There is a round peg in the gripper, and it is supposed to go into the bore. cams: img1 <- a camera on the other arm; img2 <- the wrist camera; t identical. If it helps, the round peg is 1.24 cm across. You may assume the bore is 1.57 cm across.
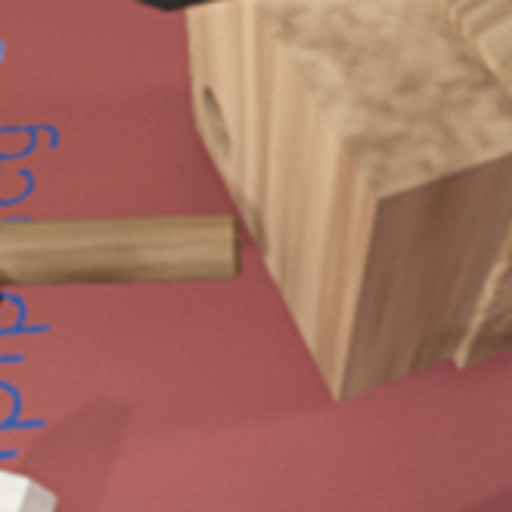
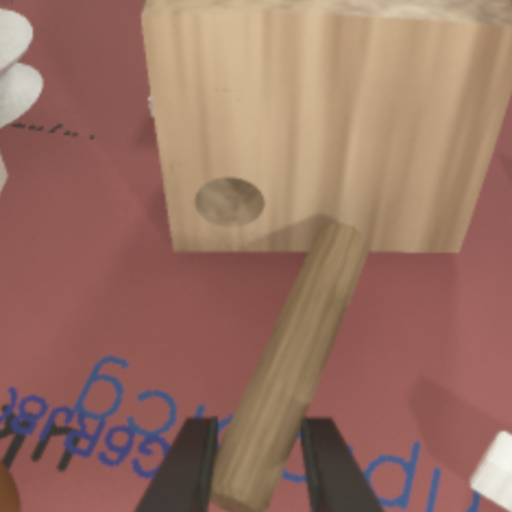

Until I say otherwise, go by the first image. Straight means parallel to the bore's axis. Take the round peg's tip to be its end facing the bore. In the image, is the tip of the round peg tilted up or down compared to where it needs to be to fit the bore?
down

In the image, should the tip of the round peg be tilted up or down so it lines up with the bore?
up

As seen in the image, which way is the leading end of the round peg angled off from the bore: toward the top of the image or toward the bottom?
bottom

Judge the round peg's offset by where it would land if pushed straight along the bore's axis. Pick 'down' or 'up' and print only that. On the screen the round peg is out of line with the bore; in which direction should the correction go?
up

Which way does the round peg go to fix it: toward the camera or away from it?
Away from the camera, 10.0 mm.

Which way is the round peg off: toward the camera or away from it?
Toward the camera, 10.0 mm.

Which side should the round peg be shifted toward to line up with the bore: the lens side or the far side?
the far side

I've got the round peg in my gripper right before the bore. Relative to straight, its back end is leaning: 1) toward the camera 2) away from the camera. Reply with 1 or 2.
2

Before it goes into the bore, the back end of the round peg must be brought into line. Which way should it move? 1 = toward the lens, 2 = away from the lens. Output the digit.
1

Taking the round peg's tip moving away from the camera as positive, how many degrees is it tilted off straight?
-13.0°
